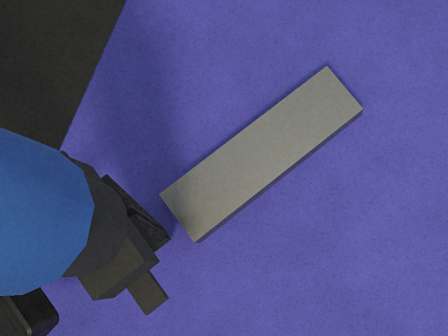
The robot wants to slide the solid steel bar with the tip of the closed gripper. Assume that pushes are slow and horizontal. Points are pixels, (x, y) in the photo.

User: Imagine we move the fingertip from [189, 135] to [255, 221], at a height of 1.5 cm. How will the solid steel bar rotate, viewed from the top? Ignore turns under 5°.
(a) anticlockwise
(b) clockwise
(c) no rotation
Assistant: a

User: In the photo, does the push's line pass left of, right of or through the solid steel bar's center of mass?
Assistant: Left of it
